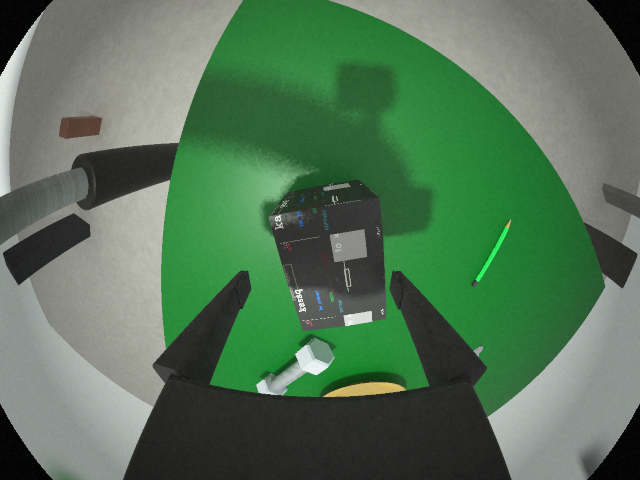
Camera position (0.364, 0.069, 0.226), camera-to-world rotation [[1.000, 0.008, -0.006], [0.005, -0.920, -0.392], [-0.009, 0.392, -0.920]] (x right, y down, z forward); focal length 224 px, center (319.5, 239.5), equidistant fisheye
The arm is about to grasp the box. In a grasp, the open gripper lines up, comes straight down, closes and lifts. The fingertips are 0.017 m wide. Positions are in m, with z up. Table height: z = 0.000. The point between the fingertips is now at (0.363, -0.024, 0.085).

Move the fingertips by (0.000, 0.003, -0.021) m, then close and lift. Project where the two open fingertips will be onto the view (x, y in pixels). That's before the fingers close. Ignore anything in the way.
(256, 263) and (384, 263)

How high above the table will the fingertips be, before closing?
0.064 m

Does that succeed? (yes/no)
yes
